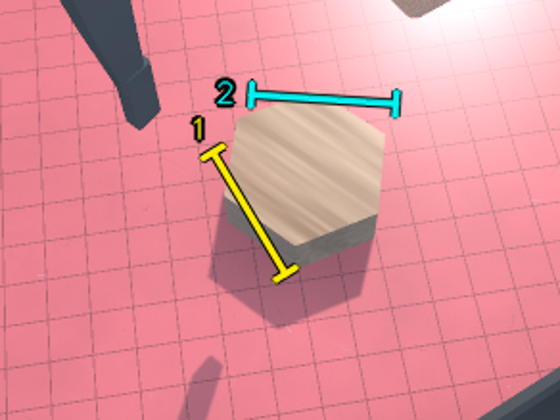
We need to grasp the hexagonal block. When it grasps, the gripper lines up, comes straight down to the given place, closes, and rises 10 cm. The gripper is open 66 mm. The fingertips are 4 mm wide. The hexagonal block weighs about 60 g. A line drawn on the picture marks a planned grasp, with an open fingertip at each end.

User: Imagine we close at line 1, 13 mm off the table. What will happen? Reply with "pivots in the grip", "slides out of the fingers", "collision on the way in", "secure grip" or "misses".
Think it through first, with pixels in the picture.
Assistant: Open fingertips: (213, 152) and (285, 273)
Way in: clear.
The fingers overlap it by 15 mm from their tips.
They meet a corner or a slope.
That's too steep for friction to hold.
Answer: slides out of the fingers
